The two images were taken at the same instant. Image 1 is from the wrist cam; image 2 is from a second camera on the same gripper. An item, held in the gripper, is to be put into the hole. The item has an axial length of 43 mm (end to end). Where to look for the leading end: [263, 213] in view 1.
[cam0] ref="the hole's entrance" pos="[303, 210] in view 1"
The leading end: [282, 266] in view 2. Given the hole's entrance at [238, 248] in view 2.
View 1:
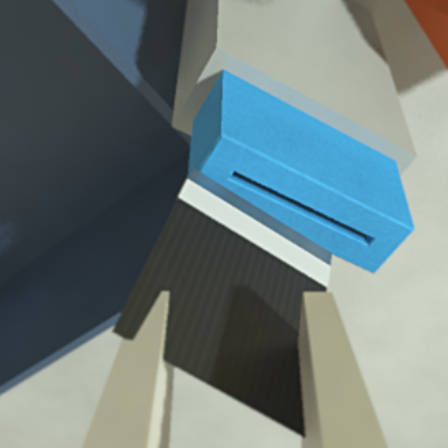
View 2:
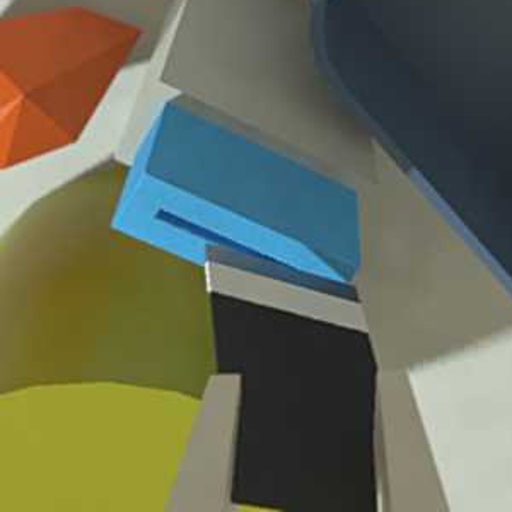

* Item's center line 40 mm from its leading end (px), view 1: [216, 370]
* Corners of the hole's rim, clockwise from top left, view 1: [233, 172], [373, 239], [368, 245], [229, 179]
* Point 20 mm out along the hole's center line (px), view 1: [312, 287]
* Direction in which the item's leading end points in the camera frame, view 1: [0.16, -0.60, 0.78]
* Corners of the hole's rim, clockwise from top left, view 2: [160, 209], [317, 278], [313, 285], [156, 216]
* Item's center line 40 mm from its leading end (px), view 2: [327, 496]
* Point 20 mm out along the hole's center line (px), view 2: [227, 336]
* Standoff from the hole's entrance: 0.0030 m
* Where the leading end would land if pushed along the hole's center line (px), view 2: [283, 255]
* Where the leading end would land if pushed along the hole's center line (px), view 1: [262, 202]
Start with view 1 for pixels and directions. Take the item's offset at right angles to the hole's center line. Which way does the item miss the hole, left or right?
left
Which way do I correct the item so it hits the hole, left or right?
right
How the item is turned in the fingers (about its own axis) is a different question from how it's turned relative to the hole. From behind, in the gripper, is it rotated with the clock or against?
with
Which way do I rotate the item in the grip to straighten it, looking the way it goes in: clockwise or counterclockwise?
counterclockwise
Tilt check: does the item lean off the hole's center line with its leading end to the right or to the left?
Right
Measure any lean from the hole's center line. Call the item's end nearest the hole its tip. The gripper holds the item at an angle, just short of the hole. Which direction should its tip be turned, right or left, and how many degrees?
Left, 9.2 degrees
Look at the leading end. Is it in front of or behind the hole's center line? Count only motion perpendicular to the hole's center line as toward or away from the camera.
In front
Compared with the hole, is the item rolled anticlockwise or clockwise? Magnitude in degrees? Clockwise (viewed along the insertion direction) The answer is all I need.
Clockwise, 0.5 degrees
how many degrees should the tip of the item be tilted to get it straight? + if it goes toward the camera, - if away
+7.2°
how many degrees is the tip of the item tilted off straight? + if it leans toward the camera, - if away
-7.2°
